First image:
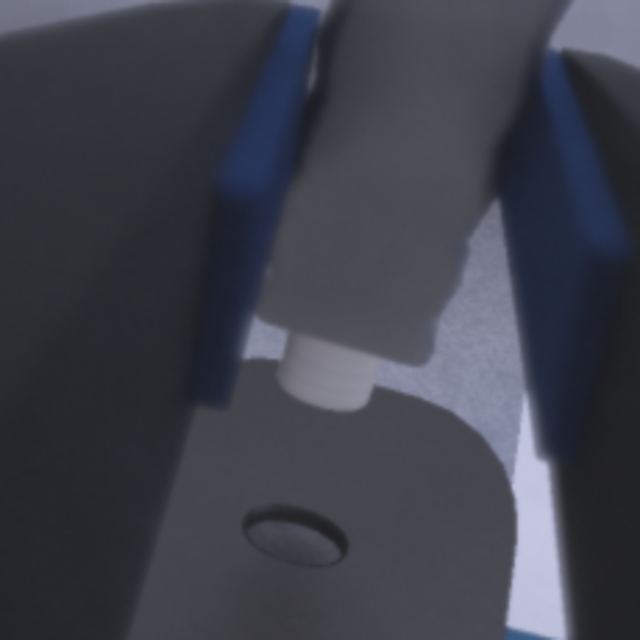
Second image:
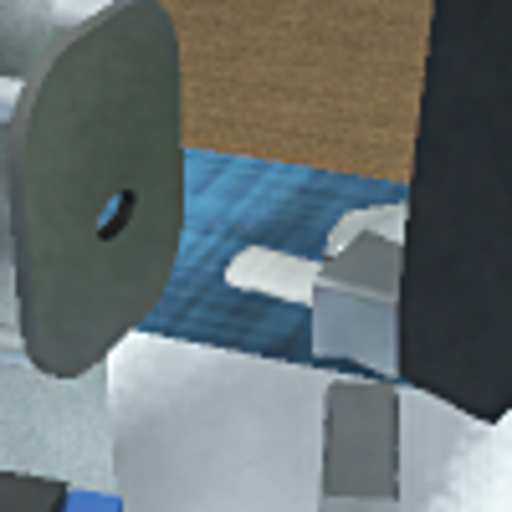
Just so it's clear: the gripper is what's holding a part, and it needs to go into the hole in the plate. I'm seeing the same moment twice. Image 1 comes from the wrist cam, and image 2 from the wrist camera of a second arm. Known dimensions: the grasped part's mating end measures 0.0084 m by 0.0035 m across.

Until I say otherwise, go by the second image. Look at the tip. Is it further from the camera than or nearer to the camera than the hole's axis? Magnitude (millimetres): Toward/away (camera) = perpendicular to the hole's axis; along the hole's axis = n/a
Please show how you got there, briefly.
The second image: tip at x=240, y=264, hole at x=117, y=214
The first image: tip at x=321, y=390, hole at x=295, y=535
Let g be the gap along the axis, d the offset away from the second image's camera, and s the offset downward in the second image
s ≈ 3.0 mm
In the second image it looks 16.6 mm out along the axis: 0.89 g + 0.46 d = 16.6
In the first image it looks -0.1 mm across the axis (right is positive): -0.8 d + 0.6 s = -0.1
Solving: g = 17.4 mm, d = 2.4 mm
Answer: 2.4 mm further

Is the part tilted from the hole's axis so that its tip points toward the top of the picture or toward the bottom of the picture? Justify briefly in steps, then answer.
Tip at x=240, y=264
20 mm back along its center line: x=381, y=302
If it were straight, that would be at x=386, y=297
The difference has a component of 6.2 px toward the bottom of the picture
At about 8.15 px/mm, that's 6.2 / 8.15 = 0.8 mm
Its back end leans asin(0.8 / 20) = 2° that way, so its tip points toward the top of the picture
Answer: Up

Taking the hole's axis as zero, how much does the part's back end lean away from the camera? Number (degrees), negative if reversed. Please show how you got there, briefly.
Tip at x=240, y=264
20 mm back along its center line: x=381, y=302
If it were straight, that would be at x=386, y=297
The difference has a component of 3.5 px nearer to the camera
At about 2.72 px/mm, that's 3.5 / 2.72 = 1.3 mm
Its back end leans asin(1.3 / 20) = 4° that way, so its tip points further from the camera
Answer: -4

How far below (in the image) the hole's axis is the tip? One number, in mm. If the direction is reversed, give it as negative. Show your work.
Tip at x=240, y=264, hole at x=117, y=214
Gap along the axis ≈ 17.4 mm
Pushed straight in, it lands at x=121, y=238
Its miss has a component of 23.0 px toward the bottom of the picture
Scale that way ≈ 7.71 px/mm
Offset = 23.0 / 7.71 = 3.0 mm
Answer: 3.0

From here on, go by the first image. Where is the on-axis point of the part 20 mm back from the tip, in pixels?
x=368, y=242

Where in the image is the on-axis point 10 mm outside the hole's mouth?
x=306, y=476

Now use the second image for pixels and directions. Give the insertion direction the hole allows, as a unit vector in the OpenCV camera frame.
[-0.90, -0.24, 0.37]

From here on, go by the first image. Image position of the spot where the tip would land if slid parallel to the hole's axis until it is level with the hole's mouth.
x=301, y=497
